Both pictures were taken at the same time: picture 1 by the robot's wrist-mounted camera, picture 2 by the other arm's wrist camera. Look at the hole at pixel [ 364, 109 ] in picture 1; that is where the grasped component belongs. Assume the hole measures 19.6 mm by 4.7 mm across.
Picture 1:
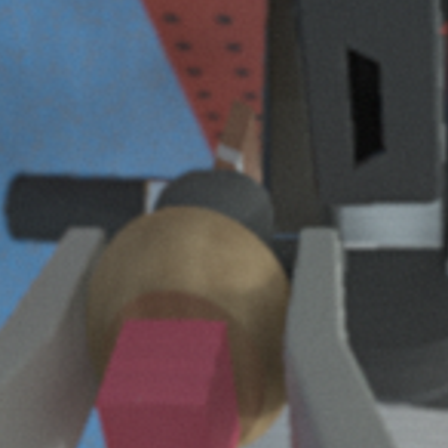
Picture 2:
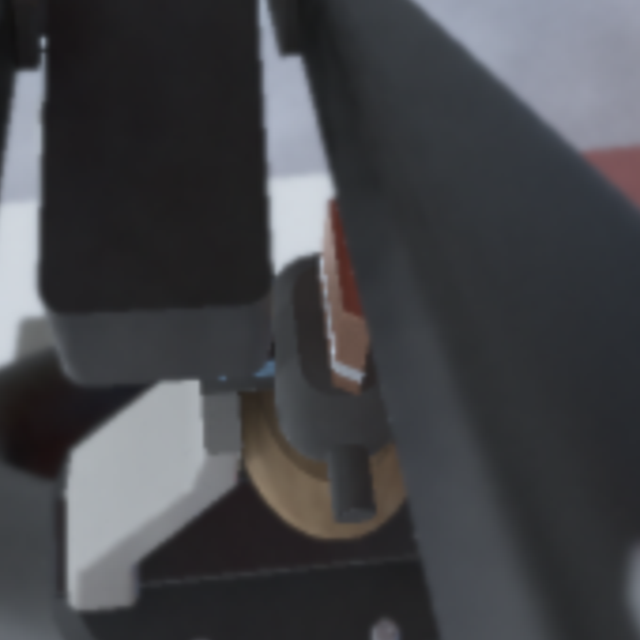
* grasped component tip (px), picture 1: (248, 144)
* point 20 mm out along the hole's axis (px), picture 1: (355, 174)
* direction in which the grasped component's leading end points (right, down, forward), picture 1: [0.02, -0.59, 0.81]
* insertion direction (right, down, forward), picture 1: [0.03, -0.53, 0.85]
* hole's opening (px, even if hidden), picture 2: (176, 215)
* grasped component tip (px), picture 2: (347, 253)
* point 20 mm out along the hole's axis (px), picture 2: (183, 281)
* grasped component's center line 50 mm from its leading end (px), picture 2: (325, 415)
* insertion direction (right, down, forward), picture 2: [0.04, -0.53, -0.85]
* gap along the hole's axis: 2.8 mm
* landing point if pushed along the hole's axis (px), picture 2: (349, 243)
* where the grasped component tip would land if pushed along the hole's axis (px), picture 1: (251, 135)
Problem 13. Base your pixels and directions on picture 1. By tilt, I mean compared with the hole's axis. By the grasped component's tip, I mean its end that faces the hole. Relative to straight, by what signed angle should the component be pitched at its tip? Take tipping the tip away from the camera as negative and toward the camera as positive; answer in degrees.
-4°
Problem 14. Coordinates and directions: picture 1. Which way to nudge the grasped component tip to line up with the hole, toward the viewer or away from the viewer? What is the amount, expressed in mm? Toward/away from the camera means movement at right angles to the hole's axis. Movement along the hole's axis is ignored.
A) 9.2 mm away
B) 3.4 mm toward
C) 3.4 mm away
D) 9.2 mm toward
D
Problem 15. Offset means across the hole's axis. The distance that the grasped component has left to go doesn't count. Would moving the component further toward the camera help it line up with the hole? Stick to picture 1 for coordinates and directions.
Yes
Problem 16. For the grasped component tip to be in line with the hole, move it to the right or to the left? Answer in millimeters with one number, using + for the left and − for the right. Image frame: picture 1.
-15.7
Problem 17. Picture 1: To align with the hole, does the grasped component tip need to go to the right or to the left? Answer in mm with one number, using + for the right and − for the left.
15.7
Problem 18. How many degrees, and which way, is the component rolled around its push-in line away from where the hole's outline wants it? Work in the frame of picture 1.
2° clockwise.
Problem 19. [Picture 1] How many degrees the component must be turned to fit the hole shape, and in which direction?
2° counterclockwise
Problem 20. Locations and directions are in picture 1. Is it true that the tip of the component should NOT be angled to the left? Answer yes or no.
yes
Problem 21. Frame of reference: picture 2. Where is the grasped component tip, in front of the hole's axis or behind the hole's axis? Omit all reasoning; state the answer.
in front
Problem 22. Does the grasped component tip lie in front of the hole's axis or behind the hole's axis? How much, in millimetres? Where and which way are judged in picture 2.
in front, 2.5 mm
